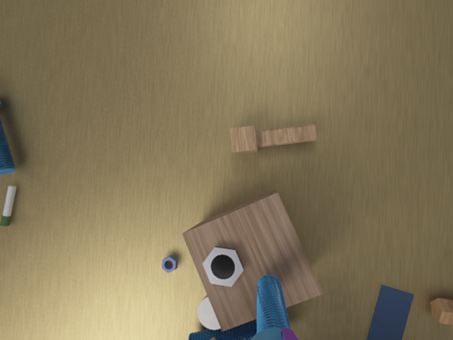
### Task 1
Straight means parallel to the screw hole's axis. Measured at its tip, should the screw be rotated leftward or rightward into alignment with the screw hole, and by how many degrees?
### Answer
Rightward, 2°

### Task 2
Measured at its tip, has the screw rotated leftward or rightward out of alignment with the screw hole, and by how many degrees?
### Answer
Leftward, 2°

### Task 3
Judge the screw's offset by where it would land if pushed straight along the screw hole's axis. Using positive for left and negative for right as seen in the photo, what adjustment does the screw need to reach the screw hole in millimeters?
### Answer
+41 mm

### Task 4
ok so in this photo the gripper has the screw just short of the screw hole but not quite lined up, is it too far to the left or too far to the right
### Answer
too far to the right

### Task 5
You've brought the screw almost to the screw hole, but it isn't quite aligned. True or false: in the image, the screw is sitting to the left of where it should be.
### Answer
False

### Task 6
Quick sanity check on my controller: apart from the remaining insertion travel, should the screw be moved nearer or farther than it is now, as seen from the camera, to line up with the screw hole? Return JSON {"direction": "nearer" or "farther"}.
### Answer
{"direction": "nearer"}

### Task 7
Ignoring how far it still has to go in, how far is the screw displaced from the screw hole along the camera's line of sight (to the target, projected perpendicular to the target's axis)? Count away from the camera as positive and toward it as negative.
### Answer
+3 mm
